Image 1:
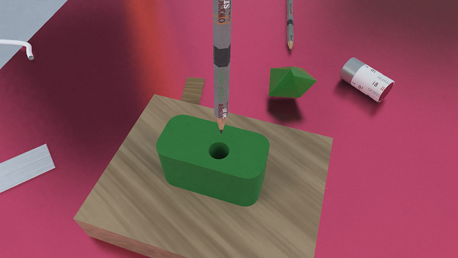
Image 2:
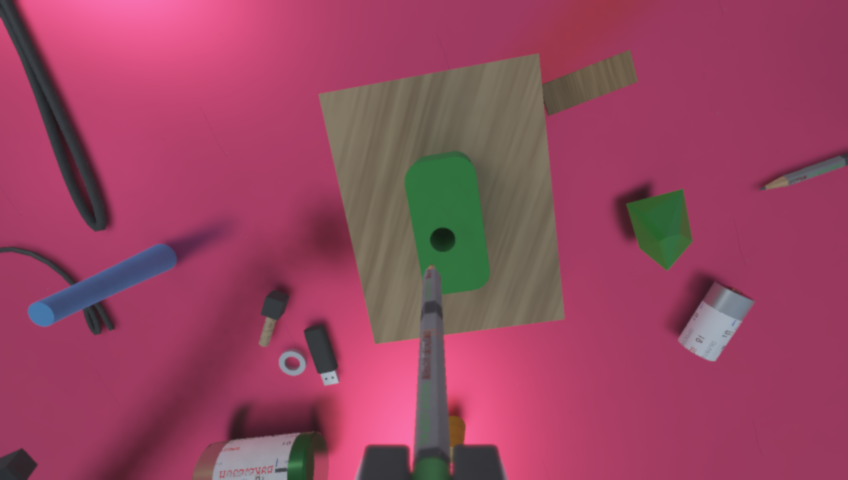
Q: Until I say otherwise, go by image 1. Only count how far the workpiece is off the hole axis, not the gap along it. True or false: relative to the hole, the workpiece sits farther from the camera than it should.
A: False

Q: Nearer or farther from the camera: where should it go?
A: farther

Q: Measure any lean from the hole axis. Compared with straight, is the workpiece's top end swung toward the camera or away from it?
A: The top end is swung away from the camera.

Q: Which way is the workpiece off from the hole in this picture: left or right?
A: right
